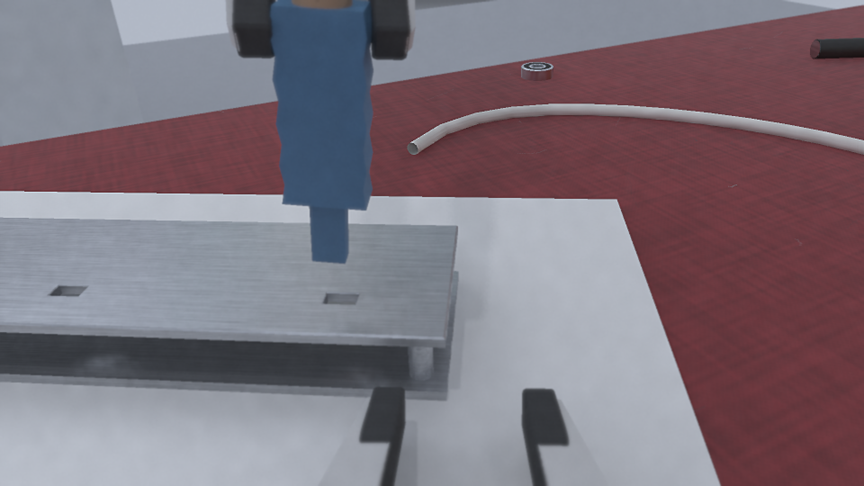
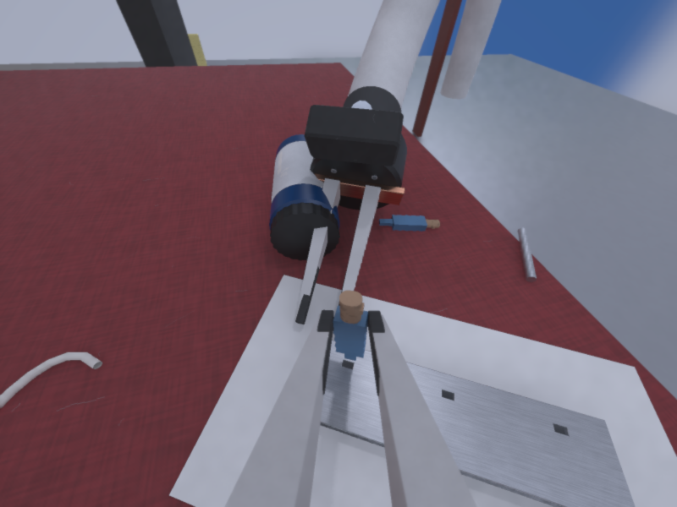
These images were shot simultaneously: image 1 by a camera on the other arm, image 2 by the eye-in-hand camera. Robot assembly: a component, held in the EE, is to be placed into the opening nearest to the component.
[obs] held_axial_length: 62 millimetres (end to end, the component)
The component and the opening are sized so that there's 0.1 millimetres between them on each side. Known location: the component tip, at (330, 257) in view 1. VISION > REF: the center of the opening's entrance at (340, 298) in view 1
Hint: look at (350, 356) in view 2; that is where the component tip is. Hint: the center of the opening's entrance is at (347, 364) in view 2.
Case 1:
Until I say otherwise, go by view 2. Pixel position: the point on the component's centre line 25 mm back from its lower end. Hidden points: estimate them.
(350, 338)
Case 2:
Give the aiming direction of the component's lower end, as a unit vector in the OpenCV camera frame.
[0.04, 0.68, 0.73]
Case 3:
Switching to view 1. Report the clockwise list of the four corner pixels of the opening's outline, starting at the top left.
(326, 292), (358, 293), (355, 304), (322, 303)
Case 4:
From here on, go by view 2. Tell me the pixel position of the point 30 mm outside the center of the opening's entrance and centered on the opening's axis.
(352, 346)
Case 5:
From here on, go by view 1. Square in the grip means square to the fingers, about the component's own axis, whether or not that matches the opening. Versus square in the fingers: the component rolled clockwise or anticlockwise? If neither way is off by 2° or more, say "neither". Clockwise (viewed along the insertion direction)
Clockwise
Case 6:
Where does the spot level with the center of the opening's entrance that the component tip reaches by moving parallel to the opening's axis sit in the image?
(336, 302)
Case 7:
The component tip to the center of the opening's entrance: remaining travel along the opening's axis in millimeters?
11 mm
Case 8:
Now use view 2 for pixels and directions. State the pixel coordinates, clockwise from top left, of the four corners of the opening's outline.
(343, 359), (354, 362), (352, 369), (341, 366)
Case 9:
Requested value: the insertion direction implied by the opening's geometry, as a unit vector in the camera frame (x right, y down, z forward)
[-0.04, 0.64, 0.76]
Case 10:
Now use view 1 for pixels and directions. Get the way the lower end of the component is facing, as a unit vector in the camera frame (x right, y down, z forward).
[-0.06, 0.84, 0.53]
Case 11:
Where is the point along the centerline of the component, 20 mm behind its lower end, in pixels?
(327, 164)
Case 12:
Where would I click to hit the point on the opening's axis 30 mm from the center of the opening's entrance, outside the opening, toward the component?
(324, 163)
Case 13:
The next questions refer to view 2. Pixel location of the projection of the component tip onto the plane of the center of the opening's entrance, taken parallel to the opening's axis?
(349, 362)
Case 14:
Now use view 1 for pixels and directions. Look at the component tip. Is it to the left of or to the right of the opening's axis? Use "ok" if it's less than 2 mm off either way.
ok
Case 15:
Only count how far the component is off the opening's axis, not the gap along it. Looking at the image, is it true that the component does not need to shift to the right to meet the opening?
No
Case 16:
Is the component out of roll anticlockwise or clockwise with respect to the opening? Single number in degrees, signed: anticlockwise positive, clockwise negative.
2
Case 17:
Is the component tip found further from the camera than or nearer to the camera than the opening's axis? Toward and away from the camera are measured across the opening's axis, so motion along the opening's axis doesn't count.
Nearer
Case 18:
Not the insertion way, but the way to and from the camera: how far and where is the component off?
1 mm too close to the camera
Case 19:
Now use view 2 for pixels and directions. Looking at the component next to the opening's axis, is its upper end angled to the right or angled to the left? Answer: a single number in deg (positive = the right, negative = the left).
-5
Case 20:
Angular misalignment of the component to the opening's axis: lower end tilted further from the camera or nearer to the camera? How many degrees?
2° nearer
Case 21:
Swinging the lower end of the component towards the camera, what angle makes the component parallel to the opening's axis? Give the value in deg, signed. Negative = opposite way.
-2
